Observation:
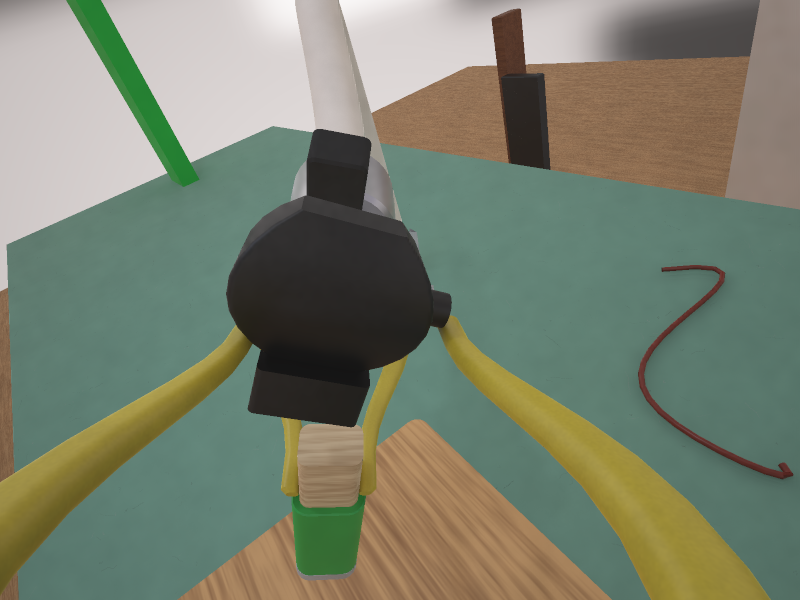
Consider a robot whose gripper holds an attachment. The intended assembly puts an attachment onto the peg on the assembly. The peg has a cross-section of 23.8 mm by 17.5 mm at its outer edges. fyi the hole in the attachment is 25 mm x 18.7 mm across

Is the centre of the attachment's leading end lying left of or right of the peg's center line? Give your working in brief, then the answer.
Leading end at (305, 391), peg at (331, 444)
Gap along the axis ≈ 33.0 mm
Pushed straight on, it lands at (307, 447)
Its miss has a component of 24.1 px left
Scale that way ≈ 2.76 px/mm
Offset = 24.1 / 2.76 = 8.7 mm
Final answer: Left
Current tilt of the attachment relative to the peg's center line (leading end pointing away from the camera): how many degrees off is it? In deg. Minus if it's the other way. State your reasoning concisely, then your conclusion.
If it were straight, the attachment would be seen about 37° from end-on
It's seen about 49° from end-on
Its back end leans 49 - 37 = 12° farther from the camera, so its leading end points closer to the camera
Final answer: -12
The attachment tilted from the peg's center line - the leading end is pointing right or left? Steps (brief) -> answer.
Leading end at (305, 391)
50 mm back along its center line: (345, 253)
If it were straight, that would be at (302, 267)
The difference has a component of 42.6 px right
At about 3.91 px/mm, that's 42.6 / 3.91 = 10.9 mm
Its back end leans asin(10.9 / 50) = 13° that way, so its leading end points left
Final answer: Left
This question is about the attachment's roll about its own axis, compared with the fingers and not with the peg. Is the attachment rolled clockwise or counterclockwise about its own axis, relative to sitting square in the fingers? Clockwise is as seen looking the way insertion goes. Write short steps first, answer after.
Across its leading end, its midline runs from (253, 383) to (354, 399)
Square in the fingers, that would run from (254, 382) to (354, 401)
So it's rolled about 2° counterclockwise
Final answer: Counterclockwise
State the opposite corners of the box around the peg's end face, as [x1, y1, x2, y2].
[296, 423, 363, 466]
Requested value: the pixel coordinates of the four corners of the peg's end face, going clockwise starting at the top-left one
(300, 423), (363, 424), (363, 465), (296, 466)
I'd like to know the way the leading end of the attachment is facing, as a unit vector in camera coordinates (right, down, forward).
[-0.31, 0.84, 0.44]
